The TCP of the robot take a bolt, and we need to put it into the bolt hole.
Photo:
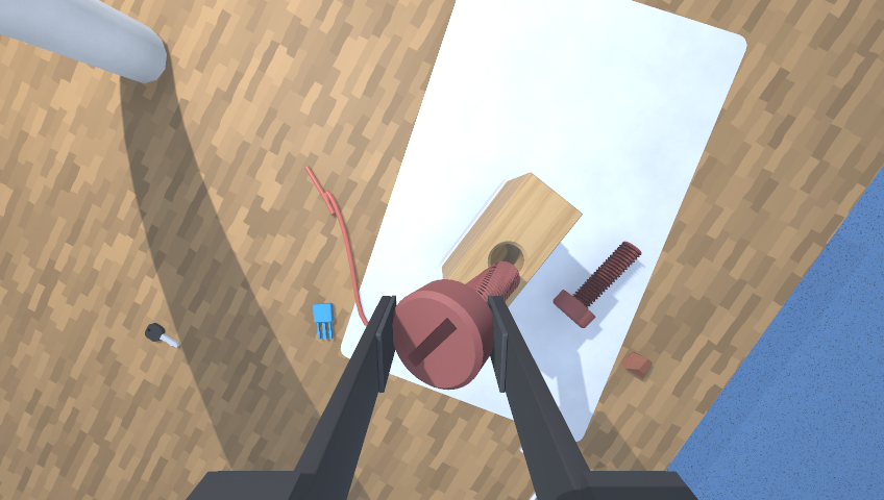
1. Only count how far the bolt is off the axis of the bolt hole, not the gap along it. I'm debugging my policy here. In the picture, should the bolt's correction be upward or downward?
Upward

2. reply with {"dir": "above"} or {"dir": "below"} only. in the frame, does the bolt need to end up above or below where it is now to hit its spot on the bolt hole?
{"dir": "above"}

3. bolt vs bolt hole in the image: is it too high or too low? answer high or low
low

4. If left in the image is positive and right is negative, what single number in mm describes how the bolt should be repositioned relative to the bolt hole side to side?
-4.2 mm

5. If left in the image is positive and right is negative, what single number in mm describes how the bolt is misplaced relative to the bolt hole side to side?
+4.2 mm

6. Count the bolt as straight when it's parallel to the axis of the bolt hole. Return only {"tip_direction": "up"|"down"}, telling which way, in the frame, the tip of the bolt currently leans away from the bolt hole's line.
{"tip_direction": "up"}

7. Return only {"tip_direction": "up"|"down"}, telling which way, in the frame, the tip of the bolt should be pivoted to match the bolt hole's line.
{"tip_direction": "down"}

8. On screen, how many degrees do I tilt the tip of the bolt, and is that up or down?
5°, down

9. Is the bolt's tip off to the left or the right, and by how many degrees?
The right, 29°

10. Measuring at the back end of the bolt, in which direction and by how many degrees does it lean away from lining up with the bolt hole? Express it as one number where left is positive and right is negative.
+29°

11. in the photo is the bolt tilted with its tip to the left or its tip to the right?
right
